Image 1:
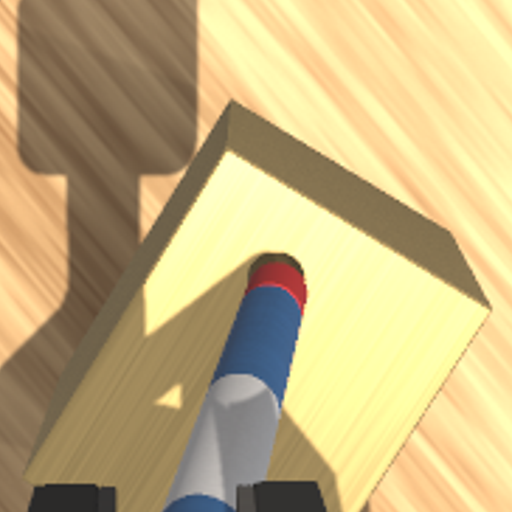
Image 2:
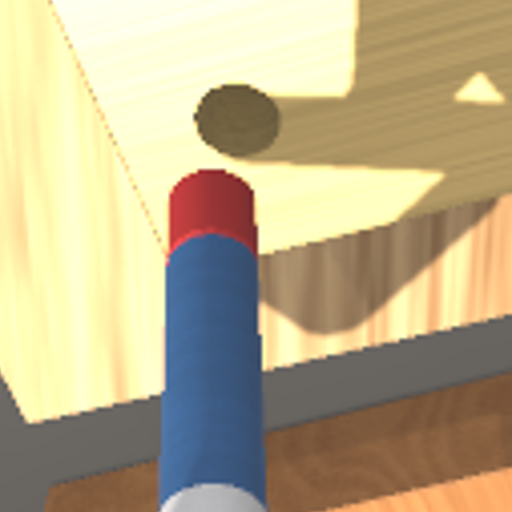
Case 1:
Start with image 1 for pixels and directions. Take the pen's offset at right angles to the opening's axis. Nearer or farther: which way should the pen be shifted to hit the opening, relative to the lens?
Farther
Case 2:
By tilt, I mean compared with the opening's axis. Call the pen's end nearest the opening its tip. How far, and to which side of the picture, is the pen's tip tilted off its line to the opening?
7° to the right
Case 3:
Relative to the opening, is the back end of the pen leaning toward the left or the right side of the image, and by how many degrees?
Toward the left side, 7 degrees
